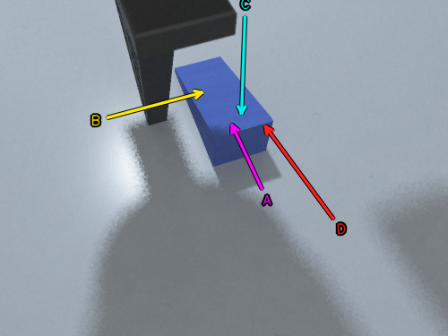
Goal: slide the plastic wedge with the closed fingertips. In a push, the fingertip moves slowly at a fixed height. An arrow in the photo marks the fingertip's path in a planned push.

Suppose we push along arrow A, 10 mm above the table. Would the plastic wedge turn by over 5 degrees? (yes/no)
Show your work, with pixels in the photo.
The push goes from [261, 188] to [232, 125].
In the photo, it goes mostly up.
The center of mass is at [222, 110]. Projected to the push's height, it's at [223, 106].
The push's line passes through the center of mass.
Pushing up, through the center of mass, slides it with almost no turn.
Answer: no
